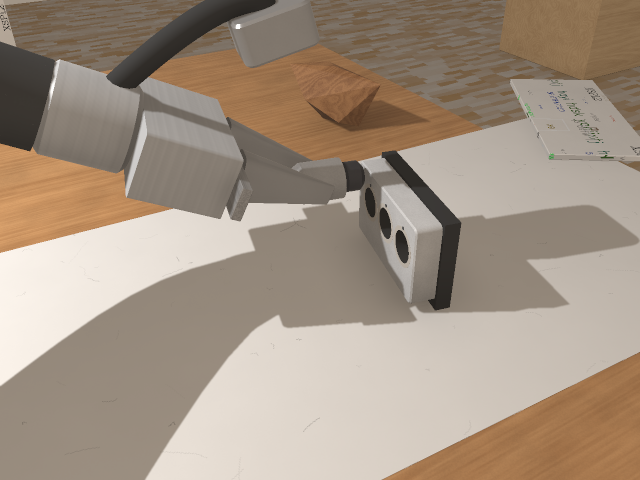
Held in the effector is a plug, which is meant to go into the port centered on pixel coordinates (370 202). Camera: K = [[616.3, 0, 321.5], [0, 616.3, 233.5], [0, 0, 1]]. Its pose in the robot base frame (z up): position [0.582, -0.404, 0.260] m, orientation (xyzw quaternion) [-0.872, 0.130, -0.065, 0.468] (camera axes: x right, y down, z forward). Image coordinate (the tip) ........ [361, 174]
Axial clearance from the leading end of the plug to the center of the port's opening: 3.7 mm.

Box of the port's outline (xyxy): [365, 187, 375, 217]
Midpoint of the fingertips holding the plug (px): [324, 184]
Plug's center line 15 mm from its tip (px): [338, 178]
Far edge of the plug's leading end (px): [358, 175]
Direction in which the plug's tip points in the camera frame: [0.96, -0.17, 0.24]
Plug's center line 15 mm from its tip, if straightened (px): [338, 178]
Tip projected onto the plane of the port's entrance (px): [366, 173]
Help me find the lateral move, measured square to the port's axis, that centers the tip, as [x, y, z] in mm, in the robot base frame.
[0.0, -7.8, -16.7]
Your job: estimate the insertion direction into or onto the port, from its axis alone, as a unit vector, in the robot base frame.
[1.00, 0.00, 0.00]
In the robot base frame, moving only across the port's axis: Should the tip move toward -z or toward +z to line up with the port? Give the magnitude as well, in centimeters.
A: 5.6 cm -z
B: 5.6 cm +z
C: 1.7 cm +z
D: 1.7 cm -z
D
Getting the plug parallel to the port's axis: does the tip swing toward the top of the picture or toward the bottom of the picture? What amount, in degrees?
0.0°
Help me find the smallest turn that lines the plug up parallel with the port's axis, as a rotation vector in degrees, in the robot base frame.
[0, 0, 0]
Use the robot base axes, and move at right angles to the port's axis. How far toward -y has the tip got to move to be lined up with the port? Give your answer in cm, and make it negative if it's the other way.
0.8
